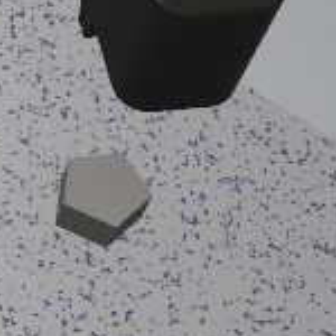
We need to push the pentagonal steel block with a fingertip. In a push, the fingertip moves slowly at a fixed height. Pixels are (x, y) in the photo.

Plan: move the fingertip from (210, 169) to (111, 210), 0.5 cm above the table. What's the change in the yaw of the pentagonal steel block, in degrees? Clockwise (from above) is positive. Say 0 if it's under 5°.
20

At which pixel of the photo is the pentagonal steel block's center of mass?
(100, 197)
